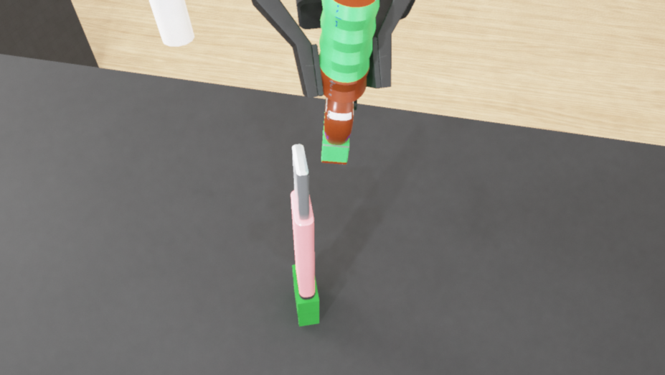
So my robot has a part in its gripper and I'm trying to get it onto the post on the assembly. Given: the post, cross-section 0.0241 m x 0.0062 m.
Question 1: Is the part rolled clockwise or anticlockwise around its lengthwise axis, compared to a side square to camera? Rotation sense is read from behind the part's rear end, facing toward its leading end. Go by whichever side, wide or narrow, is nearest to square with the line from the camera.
Anticlockwise

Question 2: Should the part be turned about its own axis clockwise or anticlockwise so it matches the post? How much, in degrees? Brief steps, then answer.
Across its leading end, its midline runs from [322, 142] to [347, 144]
Matched to the post, that would run from [322, 144] to [346, 143]
So it's rolled about 12° clockwise
Final answer: Anticlockwise, 12°

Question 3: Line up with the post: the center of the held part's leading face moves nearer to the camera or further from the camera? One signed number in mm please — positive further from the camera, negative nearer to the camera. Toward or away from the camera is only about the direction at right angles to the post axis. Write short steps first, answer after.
Leading end at [334, 143], post at [300, 157]
Gap along the axis ≈ 7.8 mm
Pushed straight on, it lands at [334, 155]
Its miss has a component of 2.3 px further from the camera
Scale that way ≈ 1.27 px/mm
Offset = 2.3 / 1.27 = 1.8 mm
Final answer: -1.8

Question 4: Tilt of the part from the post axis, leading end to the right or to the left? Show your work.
Leading end at [334, 143]
50 mm back along its center line: [344, 55]
If it were straight, that would be at [338, 55]
The difference has a component of 6.6 px to the right
At about 2.3 px/mm, that's 6.6 / 2.3 = 2.9 mm
Its rear end leans asin(2.9 / 50) = 3° that way, so its leading end points to the left
Final answer: Left

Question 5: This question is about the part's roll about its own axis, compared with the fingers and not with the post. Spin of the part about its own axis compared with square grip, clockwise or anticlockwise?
Clockwise

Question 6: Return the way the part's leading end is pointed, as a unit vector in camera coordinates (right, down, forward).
[-0.09, 0.67, 0.74]

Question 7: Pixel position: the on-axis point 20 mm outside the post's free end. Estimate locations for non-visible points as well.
[298, 126]

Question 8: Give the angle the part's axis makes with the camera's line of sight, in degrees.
50°

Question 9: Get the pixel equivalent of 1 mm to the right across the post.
1.9

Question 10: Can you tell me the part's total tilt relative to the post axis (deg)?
3°
